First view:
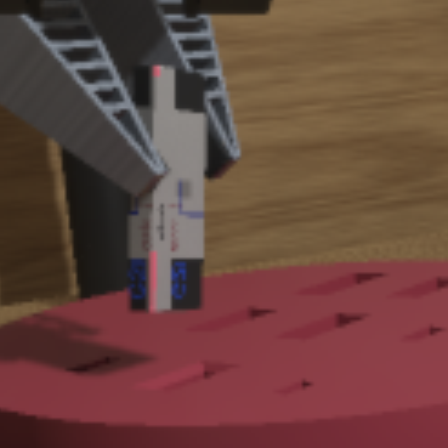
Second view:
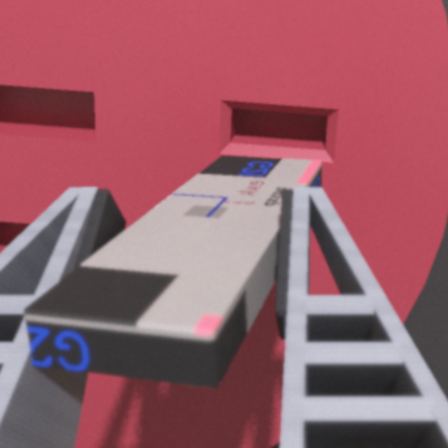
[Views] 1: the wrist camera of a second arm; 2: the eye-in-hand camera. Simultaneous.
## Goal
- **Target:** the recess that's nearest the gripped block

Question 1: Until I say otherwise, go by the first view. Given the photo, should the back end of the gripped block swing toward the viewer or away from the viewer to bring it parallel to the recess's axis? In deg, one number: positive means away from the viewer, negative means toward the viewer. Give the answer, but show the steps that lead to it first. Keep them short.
If it were straight, the gripped block would be seen about 79° from end-on
It's seen about 87° from end-on
Its back end leans 87 - 79 = 8° away from the viewer, so its leading end points toward the viewer
So: -8

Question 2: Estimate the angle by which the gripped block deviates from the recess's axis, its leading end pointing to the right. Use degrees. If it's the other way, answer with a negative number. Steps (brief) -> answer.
Leading end at [165, 310]
50 mm back along its center line: [169, 91]
If it were straight, that would be at [141, 91]
The difference has a component of 28.2 px to the right
At about 4.44 px/mm, that's 28.2 / 4.44 = 6.4 mm
Its back end leans asin(6.4 / 50) = 7° that way, so its leading end points to the left
So: -7

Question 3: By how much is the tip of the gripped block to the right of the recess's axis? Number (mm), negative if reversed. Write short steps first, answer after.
Leading end at [165, 310], recess at [186, 375]
Gap along the axis ≈ 15.0 mm
Pushed straight in, it lands at [172, 374]
Its miss has a component of 13.7 px to the left
Scale that way ≈ 4.37 px/mm
Offset = 13.7 / 4.37 = 3.1 mm
So: -3.1

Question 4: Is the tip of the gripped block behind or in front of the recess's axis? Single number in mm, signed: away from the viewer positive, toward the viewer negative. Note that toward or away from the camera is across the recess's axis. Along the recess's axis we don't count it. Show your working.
The first view: leading end at [165, 310], recess at [186, 375]
The second view: leading end at [272, 173], recess at [278, 131]
Let g be the gap along the axis, d the offset away from the first view's camera, and s the offset to the right in the first view
s ≈ -3.1 mm
In the first view it looks 15.2 mm out along the axis: 0.97 g + 0.23 d = 15.2
In the second view it looks 7.8 mm out along the axis: 0.26 g + 0.8 d - 0.54 s = 7.8
Solving: g = 15.0 mm, d = 2.8 mm
So: 2.8

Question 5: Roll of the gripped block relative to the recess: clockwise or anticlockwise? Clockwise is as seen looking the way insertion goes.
anticlockwise

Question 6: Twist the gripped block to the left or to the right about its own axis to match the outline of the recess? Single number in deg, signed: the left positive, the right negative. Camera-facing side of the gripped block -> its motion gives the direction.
5
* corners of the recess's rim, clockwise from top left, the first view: [143, 385], [203, 363], [228, 366], [168, 388]
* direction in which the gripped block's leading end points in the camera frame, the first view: [-0.02, 1.00, 0.07]
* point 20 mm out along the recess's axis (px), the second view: [269, 160]
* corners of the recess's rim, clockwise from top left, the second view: [229, 110], [328, 117], [325, 153], [228, 145]
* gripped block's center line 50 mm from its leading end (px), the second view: [142, 322]
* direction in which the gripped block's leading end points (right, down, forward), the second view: [0.18, -0.27, 0.95]
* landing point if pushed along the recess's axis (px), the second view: [278, 150]
